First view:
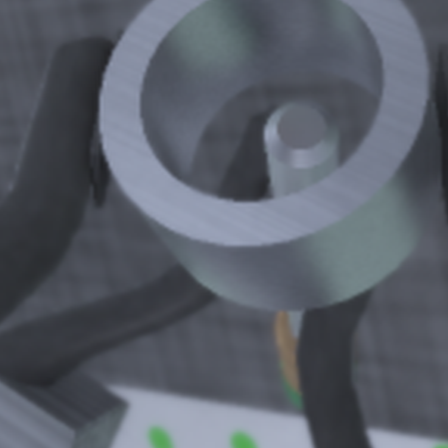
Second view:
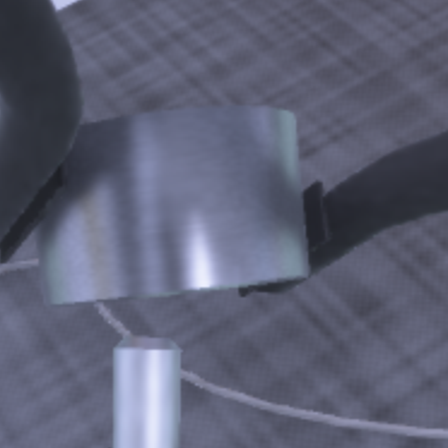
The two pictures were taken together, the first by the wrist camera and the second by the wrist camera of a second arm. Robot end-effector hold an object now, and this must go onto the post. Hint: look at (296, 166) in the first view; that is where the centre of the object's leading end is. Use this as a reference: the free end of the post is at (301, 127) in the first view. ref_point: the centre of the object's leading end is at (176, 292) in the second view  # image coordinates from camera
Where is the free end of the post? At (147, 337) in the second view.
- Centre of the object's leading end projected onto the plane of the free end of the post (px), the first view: (297, 187)

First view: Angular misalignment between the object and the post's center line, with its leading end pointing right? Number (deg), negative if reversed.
9

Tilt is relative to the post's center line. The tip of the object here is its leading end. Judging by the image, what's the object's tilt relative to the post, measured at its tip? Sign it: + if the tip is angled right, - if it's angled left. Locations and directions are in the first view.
9°
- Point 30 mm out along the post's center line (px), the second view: (151, 41)

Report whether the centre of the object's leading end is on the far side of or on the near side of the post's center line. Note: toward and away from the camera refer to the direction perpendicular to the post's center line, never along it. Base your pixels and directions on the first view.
Near side

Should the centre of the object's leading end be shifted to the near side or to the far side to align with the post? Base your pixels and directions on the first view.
Far side
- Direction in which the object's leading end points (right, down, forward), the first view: [0.20, 0.55, 0.81]
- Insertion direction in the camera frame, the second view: [-0.02, 1.00, 0.07]
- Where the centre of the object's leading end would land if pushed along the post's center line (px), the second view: (175, 337)
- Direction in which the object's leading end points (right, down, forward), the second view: [0.12, 0.98, 0.14]

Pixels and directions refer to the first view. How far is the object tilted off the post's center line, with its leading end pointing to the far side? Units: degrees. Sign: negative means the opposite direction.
-1
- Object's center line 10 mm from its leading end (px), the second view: (164, 188)
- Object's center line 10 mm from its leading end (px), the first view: (272, 113)
